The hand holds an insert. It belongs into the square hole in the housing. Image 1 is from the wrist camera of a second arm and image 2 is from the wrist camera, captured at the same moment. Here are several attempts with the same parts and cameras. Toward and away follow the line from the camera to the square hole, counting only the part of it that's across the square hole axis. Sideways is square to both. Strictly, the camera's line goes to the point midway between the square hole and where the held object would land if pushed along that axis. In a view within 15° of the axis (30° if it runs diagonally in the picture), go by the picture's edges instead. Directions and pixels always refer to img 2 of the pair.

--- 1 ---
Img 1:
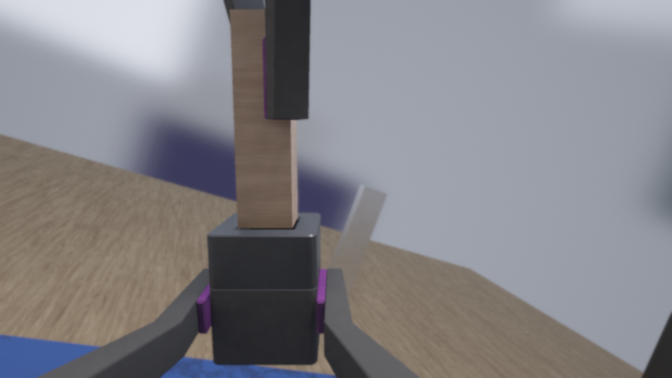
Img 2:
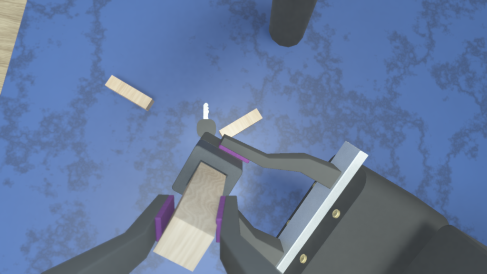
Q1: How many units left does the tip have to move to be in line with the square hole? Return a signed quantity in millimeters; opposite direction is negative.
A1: 0.0

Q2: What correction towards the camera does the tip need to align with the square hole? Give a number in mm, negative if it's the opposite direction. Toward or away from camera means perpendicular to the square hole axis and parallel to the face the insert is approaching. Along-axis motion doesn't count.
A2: 0.0

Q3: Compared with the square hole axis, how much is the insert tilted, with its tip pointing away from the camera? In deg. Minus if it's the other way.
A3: 0

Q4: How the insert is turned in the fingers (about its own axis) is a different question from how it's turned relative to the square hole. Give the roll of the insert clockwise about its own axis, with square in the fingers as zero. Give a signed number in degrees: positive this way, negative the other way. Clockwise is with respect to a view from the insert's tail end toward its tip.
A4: 30

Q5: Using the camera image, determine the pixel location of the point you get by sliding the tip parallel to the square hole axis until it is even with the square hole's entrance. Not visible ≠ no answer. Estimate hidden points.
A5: (206, 180)

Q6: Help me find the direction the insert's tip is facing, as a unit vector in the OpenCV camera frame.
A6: [0.01, -0.22, 0.98]

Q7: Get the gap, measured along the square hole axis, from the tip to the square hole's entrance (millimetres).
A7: 0.2

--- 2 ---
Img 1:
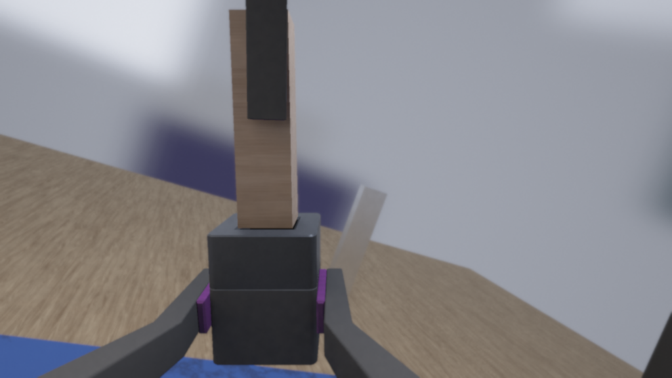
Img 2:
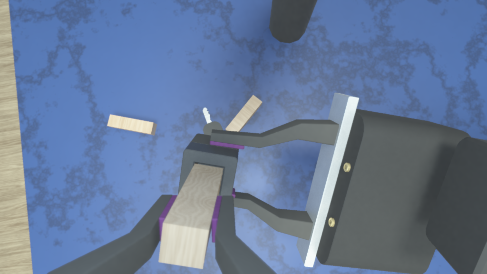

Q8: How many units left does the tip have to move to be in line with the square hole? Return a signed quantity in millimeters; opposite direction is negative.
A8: 0.0

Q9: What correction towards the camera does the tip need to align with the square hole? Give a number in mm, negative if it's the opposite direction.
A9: 0.0

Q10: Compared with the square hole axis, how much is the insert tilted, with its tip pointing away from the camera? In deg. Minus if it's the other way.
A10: 0

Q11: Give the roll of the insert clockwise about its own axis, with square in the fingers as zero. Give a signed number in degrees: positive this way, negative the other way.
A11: 9

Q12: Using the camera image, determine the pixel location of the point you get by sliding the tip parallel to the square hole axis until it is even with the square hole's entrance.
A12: (207, 178)

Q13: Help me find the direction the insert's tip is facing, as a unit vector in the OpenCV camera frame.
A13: [0.01, -0.25, 0.97]

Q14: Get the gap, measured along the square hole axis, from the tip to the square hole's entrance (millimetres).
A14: 0.2

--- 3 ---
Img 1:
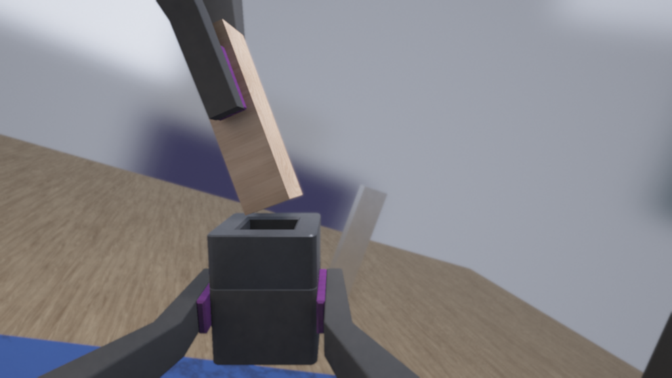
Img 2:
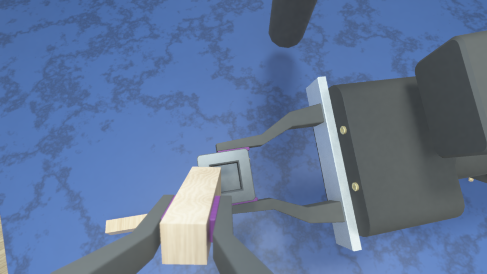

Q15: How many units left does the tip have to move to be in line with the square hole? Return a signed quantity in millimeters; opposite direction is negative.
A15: -10.1

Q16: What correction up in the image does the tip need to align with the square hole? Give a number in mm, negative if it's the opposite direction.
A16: 1.6

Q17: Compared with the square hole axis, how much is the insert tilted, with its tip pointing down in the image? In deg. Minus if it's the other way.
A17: -22

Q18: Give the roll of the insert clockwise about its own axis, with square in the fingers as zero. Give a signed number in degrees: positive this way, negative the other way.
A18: 0

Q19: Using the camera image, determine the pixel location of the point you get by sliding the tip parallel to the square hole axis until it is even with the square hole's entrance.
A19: (207, 180)

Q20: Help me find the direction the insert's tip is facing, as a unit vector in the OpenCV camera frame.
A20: [0.01, -0.22, 0.98]

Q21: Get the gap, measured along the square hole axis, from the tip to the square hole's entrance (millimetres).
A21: 3.4

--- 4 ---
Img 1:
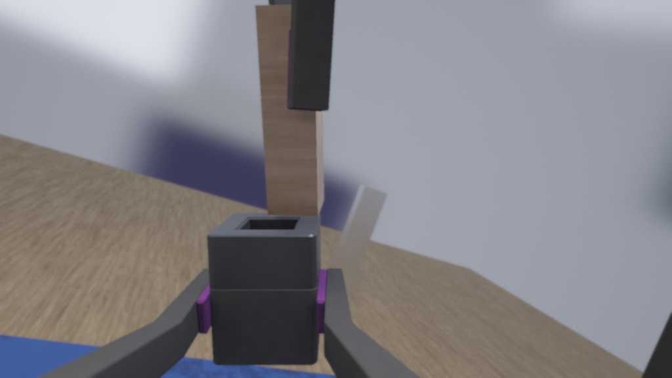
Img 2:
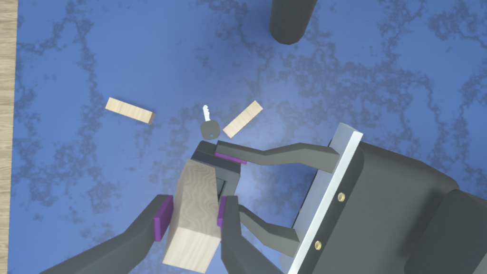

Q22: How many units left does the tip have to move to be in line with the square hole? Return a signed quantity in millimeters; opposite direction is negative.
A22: -8.5

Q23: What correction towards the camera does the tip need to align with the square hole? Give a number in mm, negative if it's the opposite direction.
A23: -7.1

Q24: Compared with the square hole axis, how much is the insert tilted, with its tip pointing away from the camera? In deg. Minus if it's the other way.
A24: 0

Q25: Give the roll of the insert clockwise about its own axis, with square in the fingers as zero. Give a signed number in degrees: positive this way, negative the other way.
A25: 23

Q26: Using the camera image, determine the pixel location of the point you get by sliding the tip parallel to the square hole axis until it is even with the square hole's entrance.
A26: (197, 173)

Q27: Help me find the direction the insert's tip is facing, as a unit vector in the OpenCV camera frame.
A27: [-0.13, -0.31, 0.94]

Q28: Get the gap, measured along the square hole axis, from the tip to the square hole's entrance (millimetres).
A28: 3.0
